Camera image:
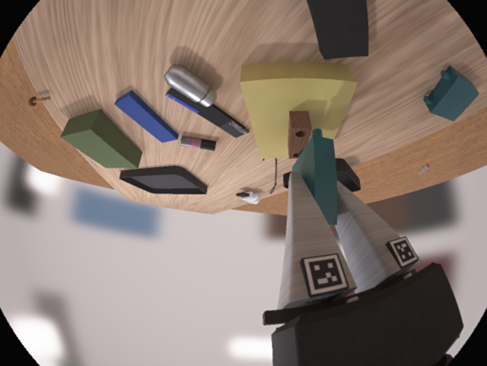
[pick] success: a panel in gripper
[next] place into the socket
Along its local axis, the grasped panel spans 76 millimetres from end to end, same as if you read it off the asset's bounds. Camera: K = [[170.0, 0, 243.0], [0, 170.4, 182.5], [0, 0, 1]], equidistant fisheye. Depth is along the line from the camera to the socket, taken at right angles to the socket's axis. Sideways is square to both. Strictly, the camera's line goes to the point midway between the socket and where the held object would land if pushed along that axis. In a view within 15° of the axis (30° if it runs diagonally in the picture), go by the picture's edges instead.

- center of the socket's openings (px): (298, 145)
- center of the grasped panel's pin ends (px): (309, 142)
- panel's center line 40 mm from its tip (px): (310, 183)
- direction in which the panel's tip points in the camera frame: [0.13, -0.95, 0.29]
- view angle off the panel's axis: 59°
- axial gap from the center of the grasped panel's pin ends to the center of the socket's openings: 1.6 mm
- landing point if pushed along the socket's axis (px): (309, 141)
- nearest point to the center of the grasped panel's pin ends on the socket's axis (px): (299, 147)
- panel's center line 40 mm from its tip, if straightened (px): (314, 183)

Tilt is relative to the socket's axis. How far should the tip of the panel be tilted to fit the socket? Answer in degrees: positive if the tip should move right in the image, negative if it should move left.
-5°

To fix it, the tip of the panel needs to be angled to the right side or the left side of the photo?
It needs to be angled to the left side.

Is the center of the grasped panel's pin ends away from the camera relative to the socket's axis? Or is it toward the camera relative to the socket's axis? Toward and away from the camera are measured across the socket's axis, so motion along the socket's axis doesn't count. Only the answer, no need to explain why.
toward

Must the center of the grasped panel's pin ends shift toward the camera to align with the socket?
no

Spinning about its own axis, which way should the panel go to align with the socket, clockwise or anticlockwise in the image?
It should go anticlockwise.

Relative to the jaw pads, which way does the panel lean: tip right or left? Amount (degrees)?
right, 8°

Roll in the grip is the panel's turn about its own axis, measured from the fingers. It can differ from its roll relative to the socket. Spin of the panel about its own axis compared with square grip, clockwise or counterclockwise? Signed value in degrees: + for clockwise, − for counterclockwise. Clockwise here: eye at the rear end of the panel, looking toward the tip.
0
